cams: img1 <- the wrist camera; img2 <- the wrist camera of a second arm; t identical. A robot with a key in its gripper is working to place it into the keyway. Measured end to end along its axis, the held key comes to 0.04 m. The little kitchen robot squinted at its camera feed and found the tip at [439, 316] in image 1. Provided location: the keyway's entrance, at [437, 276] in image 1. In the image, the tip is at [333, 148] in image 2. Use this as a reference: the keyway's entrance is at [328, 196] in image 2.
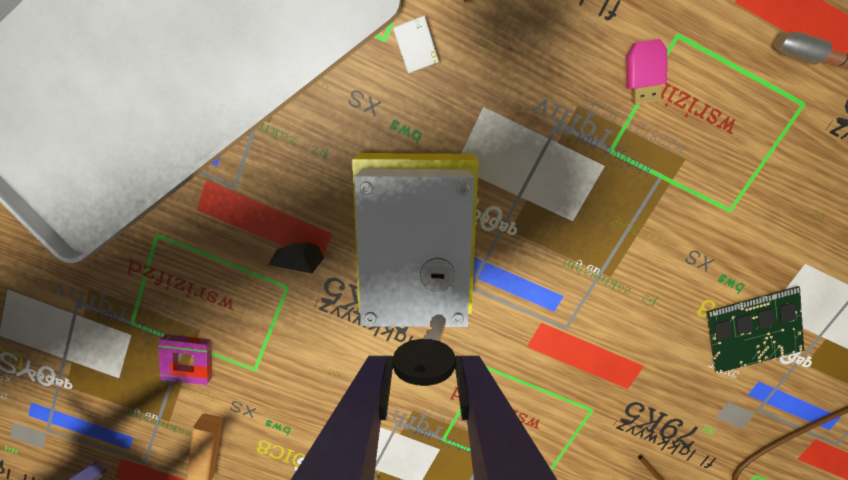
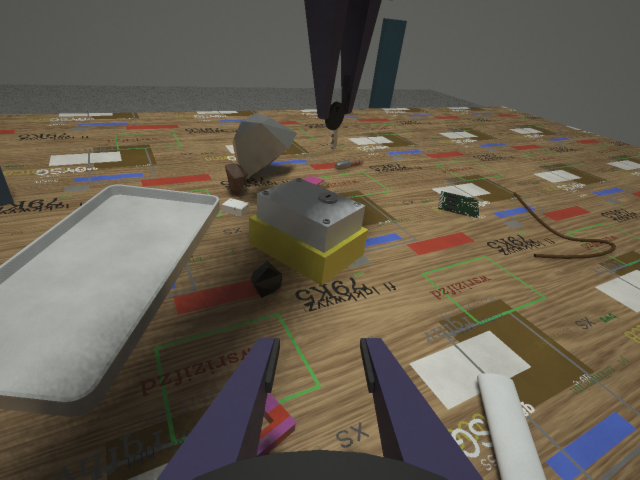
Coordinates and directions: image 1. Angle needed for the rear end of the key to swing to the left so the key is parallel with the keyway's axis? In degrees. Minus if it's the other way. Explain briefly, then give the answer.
Tip at [439, 316]
30 mm back along its center line: [423, 362]
If it were straight, that would be at [442, 358]
The difference has a component of 19.7 px to the left
At about 2.89 px/mm, that's 19.7 / 2.89 = 6.8 mm
Its rear end leans asin(6.8 / 30) = 13° that way, so its tip points to the right
So: -13
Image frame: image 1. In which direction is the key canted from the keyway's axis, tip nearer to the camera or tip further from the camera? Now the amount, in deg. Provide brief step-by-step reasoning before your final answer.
Tip at [439, 316]
30 mm back along its center line: [423, 362]
If it were straight, that would be at [442, 358]
The difference has a component of 4.2 px further from the camera
At about 2.51 px/mm, that's 4.2 / 2.51 = 1.7 mm
Its rear end leans asin(1.7 / 30) = 3° that way, so its tip points nearer to the camera
So: 3° nearer
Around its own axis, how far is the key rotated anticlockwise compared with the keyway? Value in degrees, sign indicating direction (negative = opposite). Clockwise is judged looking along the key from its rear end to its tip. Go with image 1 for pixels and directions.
0
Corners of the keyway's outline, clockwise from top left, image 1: [431, 273], [444, 273], [444, 278], [431, 278]
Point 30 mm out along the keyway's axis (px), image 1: [439, 302]
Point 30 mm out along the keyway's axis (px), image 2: [332, 164]
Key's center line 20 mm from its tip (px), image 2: [334, 126]
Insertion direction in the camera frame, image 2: [-0.10, 0.84, 0.53]
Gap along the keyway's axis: 44.3 mm
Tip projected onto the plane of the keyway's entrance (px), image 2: [327, 196]
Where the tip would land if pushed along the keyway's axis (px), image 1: [436, 275]
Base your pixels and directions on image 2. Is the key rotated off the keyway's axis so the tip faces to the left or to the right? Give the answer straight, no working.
Right
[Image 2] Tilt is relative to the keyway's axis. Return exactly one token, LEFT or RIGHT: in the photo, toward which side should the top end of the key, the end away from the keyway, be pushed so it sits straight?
RIGHT
